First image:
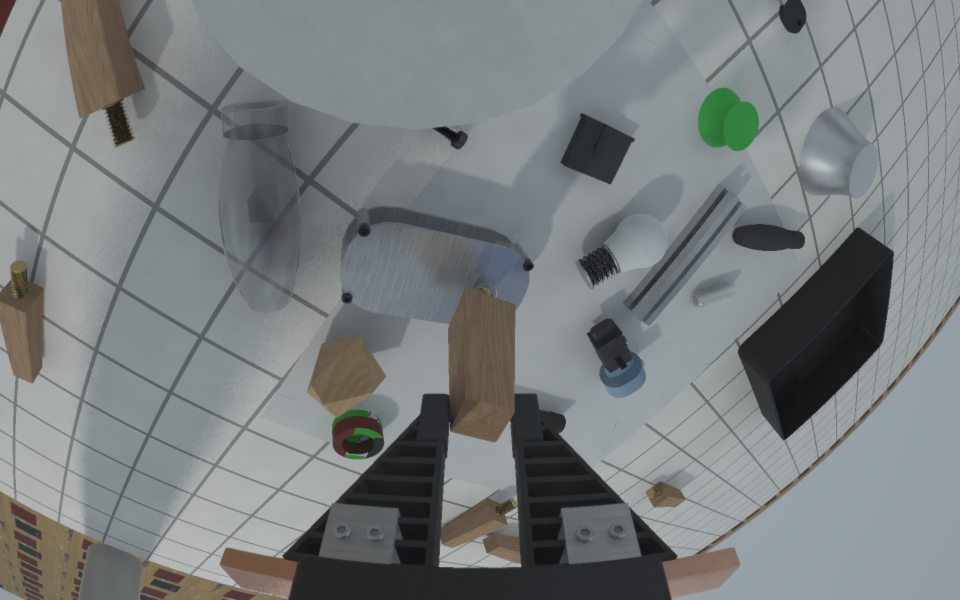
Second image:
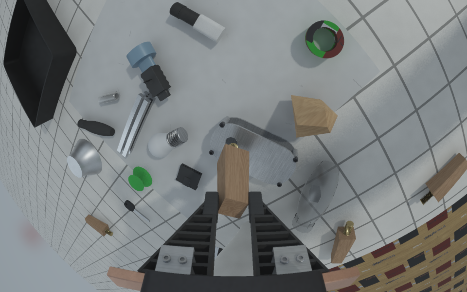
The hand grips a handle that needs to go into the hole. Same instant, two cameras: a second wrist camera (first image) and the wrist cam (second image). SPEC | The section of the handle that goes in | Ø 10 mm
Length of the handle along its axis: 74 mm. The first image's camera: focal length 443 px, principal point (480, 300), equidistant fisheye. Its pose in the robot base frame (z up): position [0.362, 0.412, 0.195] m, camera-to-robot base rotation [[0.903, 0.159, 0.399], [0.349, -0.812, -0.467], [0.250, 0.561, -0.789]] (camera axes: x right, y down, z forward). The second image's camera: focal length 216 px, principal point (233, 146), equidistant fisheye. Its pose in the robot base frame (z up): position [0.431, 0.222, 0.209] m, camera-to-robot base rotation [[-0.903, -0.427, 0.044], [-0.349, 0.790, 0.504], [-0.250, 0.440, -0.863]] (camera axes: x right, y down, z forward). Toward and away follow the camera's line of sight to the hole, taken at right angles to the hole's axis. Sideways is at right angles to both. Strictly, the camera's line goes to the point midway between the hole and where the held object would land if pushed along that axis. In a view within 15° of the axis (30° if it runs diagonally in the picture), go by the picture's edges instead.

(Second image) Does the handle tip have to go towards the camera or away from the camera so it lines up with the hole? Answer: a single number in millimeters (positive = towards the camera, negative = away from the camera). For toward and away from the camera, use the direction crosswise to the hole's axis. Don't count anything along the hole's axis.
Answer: 0.8
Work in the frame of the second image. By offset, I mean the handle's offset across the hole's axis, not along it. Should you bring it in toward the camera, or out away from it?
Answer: In toward the camera
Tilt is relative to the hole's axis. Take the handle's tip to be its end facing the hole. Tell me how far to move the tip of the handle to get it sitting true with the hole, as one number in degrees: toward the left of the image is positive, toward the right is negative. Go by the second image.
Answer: -15°
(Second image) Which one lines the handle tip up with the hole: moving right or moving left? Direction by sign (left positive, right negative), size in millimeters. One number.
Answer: 3.3
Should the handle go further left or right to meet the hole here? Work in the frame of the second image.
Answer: left
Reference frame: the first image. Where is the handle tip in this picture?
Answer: (481, 296)
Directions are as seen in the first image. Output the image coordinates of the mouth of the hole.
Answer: (484, 294)
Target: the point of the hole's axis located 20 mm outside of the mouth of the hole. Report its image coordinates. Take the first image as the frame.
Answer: (496, 321)
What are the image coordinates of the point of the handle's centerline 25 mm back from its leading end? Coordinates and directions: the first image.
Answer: (481, 329)
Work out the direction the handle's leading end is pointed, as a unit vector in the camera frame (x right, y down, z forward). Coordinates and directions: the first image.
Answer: [0.00, -0.52, 0.86]
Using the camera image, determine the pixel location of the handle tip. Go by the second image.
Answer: (232, 147)
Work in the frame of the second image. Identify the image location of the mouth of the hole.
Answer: (231, 143)
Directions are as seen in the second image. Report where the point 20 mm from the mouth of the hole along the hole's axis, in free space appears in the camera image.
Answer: (225, 153)
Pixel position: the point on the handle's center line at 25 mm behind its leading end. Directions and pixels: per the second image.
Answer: (232, 163)
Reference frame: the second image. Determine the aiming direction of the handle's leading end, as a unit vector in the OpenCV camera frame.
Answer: [0.00, -0.52, 0.86]
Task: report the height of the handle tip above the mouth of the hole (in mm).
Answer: 4.0
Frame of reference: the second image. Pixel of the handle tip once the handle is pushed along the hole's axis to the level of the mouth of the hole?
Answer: (234, 145)
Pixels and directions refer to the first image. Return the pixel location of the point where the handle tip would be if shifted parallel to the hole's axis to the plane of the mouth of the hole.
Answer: (478, 291)
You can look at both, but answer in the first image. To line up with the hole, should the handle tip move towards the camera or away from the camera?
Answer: away
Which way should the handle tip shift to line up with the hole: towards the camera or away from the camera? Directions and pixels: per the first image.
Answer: away
